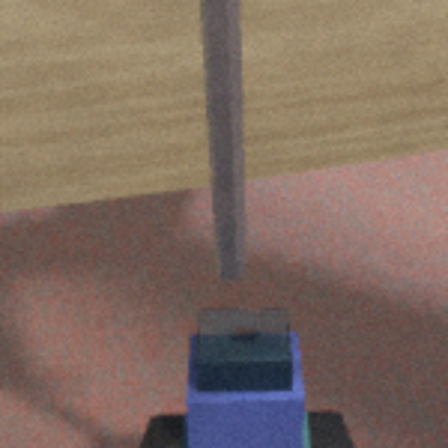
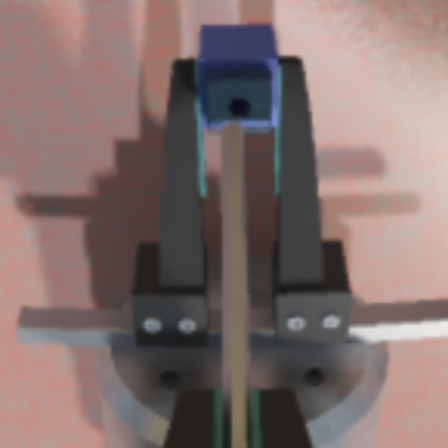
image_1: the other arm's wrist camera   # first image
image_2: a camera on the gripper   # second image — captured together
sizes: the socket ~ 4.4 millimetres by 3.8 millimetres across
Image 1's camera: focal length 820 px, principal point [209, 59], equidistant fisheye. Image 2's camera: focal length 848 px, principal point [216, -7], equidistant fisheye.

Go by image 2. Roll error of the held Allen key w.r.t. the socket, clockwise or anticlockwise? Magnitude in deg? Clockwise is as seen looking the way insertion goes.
Hard to tell from this view: somewhere between 28° clockwise and 11° anticlockwise. I'd look again from closer, or from another side.

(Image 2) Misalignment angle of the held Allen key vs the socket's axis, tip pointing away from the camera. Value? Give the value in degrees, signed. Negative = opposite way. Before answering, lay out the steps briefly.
If it were straight, the held Allen key would be seen about 28° from end-on
It's seen about 47° from end-on
Its tail end leans 47 - 28 = 19° further from the camera, so its tip points nearer to the camera
Answer: -19

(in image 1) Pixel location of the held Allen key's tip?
[231, 270]

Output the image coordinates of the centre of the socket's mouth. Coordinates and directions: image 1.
[243, 332]

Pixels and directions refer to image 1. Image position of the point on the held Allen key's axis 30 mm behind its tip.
[223, 82]

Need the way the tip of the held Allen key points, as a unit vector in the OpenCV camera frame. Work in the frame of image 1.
[0.05, 0.80, 0.60]

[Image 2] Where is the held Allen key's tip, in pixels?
[232, 127]

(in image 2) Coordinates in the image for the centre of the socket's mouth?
[239, 107]

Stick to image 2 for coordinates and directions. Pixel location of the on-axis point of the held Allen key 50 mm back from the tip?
[236, 392]

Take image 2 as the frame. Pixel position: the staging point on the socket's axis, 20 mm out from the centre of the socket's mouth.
[241, 163]

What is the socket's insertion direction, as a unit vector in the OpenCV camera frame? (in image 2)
[0.01, -0.33, 0.94]

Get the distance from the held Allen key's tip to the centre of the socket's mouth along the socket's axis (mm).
9.2 mm

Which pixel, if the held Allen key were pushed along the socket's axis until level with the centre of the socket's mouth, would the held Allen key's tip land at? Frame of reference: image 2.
[231, 104]

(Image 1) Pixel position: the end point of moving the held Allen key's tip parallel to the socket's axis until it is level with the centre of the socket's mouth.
[233, 328]

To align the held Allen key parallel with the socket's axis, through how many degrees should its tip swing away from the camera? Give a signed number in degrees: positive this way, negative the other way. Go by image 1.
-19
